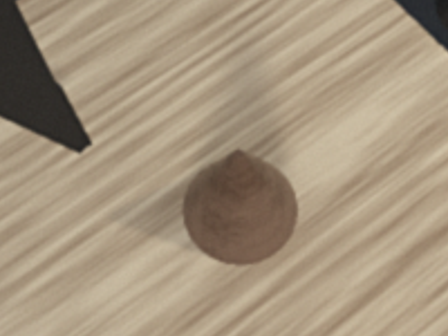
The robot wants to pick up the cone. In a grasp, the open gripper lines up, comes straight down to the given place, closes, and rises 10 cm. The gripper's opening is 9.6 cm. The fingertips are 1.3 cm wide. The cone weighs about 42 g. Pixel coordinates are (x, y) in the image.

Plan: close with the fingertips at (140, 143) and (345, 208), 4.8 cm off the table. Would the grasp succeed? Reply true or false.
true
